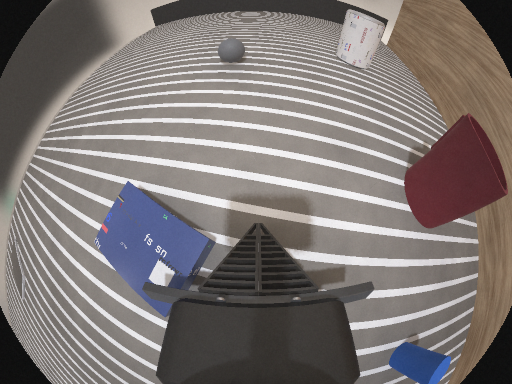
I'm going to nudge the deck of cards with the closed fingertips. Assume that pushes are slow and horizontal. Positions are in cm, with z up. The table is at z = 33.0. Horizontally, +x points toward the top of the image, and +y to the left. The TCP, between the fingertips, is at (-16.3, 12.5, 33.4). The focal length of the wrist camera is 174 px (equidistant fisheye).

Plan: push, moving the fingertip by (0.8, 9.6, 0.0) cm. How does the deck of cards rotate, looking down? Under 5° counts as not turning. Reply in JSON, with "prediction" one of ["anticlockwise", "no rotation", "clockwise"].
{"prediction": "anticlockwise"}

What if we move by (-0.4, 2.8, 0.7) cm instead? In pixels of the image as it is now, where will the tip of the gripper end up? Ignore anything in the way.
(218, 228)
